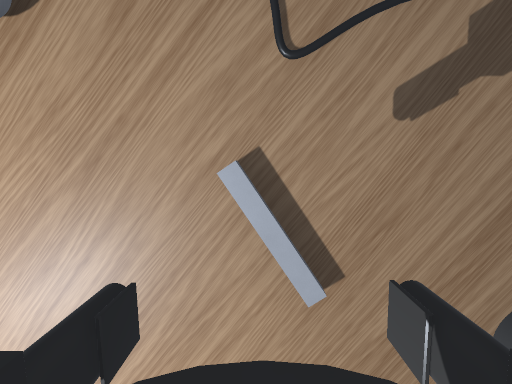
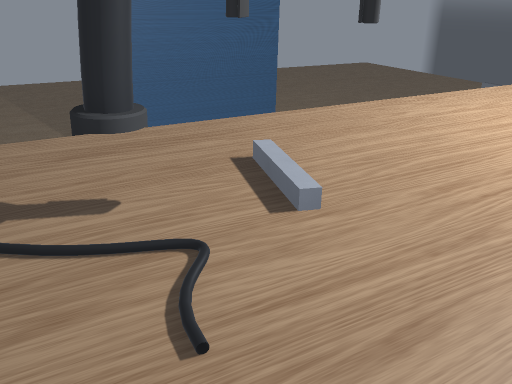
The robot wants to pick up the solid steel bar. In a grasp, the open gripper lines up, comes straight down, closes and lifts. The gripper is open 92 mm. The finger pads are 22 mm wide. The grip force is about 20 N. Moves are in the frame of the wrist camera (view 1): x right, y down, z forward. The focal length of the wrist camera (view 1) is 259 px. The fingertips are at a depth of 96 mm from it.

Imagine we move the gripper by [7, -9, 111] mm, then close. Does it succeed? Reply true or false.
false

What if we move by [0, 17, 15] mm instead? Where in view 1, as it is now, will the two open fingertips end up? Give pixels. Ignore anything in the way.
[154, 334] and [369, 333]

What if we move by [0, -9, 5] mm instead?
[143, 283] and [381, 281]

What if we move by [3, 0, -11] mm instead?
[132, 324] and [413, 323]

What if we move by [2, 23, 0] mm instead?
[142, 372] and [391, 371]

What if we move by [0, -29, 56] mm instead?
[181, 218] and [338, 216]

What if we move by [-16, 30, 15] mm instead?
[117, 363] and [331, 363]

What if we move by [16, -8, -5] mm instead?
[176, 293] and [439, 291]

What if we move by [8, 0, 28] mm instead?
[181, 284] and [374, 282]
